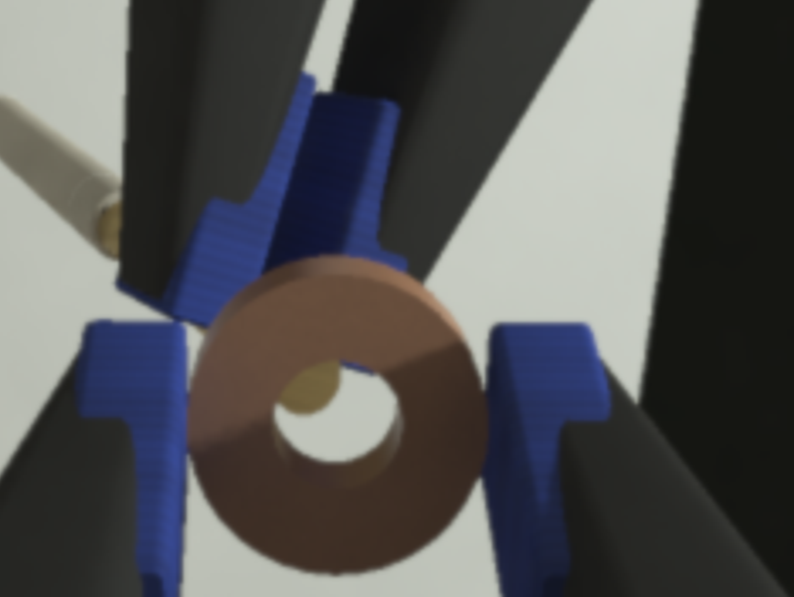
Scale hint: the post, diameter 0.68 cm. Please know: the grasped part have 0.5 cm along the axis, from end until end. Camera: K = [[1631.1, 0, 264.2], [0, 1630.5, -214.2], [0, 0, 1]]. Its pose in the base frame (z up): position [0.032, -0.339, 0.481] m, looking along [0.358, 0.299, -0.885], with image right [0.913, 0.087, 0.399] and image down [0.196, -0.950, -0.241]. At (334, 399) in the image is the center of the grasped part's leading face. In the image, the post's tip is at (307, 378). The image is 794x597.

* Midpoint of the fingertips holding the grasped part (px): (335, 397)
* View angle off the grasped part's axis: 21 degrees
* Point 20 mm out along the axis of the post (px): (406, 460)
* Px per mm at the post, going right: 10.3
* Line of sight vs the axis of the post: 30 degrees
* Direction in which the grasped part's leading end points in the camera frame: [0.00, -0.01, 1.00]
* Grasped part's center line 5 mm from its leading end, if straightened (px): (359, 420)
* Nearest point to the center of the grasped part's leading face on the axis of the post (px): (350, 413)
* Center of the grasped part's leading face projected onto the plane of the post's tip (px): (292, 365)

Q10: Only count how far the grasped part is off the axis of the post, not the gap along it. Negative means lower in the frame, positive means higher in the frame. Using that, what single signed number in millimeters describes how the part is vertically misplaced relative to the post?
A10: +1.4 mm

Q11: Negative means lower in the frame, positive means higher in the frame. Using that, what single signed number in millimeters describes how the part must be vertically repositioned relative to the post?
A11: -1.4 mm

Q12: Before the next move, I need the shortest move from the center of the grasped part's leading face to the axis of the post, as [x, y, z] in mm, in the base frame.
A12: [1.7, -1.0, -0.2]

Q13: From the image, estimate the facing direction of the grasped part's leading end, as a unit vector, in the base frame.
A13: [0.35, 0.31, -0.88]

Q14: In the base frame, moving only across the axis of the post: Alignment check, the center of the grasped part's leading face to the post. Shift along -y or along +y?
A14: -y

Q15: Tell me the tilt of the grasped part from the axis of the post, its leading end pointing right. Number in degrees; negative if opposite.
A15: 21

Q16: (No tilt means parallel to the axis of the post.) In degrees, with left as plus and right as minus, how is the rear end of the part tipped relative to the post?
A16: +21°
